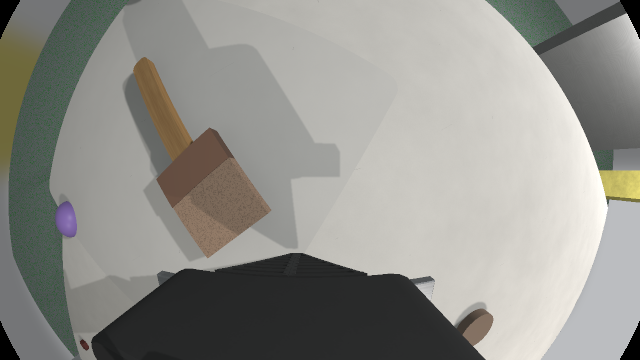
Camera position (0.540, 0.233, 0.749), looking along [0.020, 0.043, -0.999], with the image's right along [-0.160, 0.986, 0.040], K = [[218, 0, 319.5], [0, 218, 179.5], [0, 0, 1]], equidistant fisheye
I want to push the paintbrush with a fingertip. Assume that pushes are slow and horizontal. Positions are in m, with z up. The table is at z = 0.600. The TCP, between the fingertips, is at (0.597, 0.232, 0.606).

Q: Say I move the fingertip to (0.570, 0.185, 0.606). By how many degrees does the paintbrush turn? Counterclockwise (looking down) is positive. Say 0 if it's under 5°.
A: 0
